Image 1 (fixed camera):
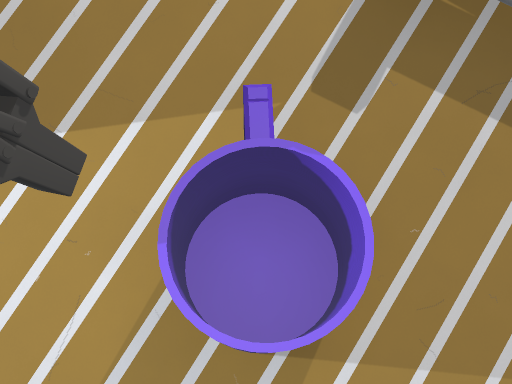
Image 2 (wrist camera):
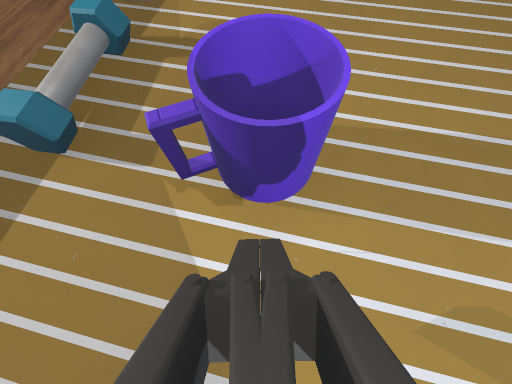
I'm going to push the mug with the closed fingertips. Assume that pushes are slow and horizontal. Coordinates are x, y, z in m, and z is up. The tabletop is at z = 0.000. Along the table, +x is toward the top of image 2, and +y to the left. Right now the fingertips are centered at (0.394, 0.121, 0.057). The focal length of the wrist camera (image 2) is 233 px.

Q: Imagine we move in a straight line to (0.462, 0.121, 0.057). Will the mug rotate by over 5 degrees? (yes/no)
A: no
